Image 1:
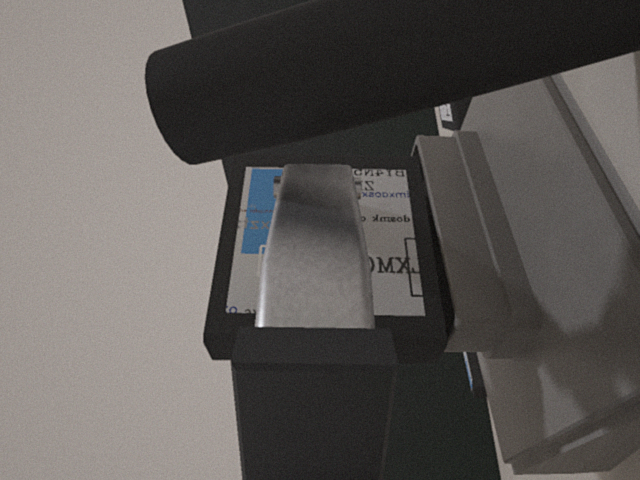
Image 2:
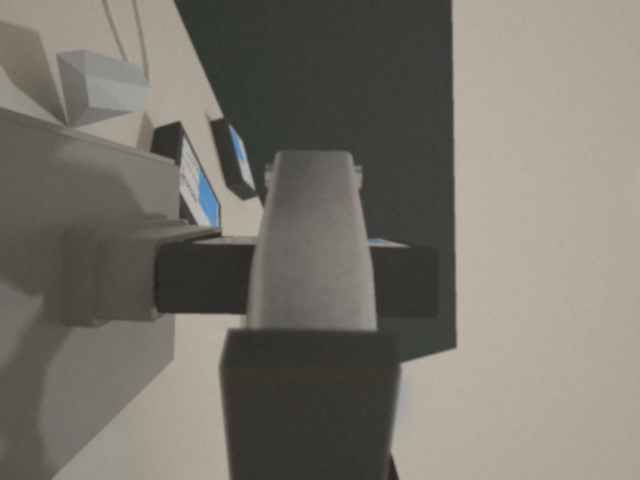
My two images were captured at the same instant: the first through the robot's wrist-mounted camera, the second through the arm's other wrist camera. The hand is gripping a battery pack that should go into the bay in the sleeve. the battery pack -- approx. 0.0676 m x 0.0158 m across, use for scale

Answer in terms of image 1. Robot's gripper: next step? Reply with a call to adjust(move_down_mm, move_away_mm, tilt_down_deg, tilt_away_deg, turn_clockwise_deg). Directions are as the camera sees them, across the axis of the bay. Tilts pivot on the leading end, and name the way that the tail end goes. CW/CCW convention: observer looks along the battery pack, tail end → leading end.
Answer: adjust(-5.2, 3.7, 0, -3, -2)
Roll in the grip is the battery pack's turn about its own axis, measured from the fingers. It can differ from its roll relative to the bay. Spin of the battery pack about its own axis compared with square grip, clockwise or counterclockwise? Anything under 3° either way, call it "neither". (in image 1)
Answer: clockwise
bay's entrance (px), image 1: (426, 233)
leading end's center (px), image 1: (425, 249)
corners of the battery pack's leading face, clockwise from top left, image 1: (418, 153), (448, 344), (434, 366), (409, 184)
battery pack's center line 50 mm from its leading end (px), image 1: (263, 247)
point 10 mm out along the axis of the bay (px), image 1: (395, 233)
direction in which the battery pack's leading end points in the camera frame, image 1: [1.00, 0.02, 0.01]
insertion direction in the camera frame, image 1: [1.00, 0.01, 0.05]
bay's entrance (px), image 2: (196, 263)
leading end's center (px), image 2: (195, 266)
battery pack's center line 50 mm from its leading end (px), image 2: (368, 269)
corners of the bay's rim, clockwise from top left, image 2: (158, 245), (221, 231), (220, 275), (155, 315)
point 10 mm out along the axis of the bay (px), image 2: (229, 265)
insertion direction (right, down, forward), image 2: [-1.00, -0.05, 0.02]
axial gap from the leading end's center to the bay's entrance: 1.5 mm
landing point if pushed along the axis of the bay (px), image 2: (190, 265)
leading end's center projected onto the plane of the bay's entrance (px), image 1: (430, 250)
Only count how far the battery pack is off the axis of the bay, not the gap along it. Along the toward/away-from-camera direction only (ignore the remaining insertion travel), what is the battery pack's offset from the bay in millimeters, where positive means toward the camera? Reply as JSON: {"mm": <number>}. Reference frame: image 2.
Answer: {"mm": 6.3}
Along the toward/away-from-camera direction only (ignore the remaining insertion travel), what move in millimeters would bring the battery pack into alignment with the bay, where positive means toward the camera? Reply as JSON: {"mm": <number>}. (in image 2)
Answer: {"mm": -6.3}
